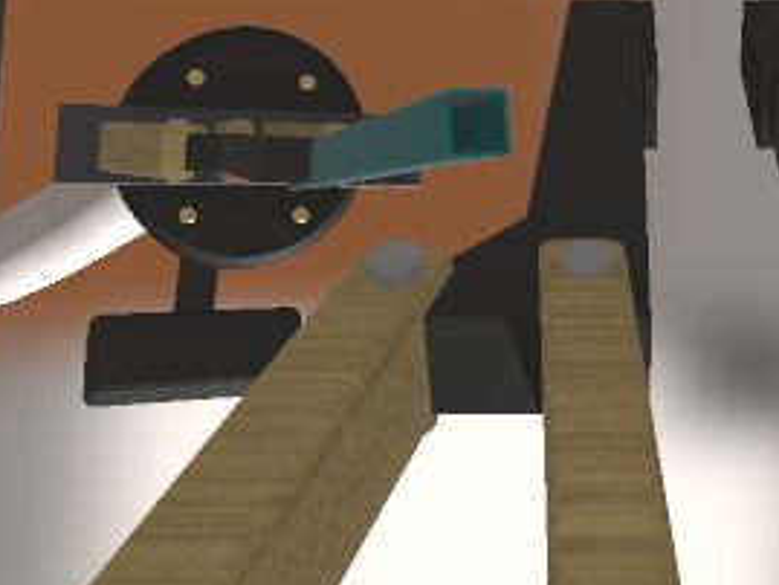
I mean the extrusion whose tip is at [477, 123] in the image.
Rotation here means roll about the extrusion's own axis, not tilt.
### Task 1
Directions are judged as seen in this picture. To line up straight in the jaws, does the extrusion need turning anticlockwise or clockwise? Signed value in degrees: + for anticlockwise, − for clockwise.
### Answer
-5

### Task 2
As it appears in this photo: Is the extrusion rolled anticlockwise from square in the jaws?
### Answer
yes

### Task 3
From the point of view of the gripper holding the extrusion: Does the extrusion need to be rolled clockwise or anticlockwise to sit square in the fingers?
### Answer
anticlockwise
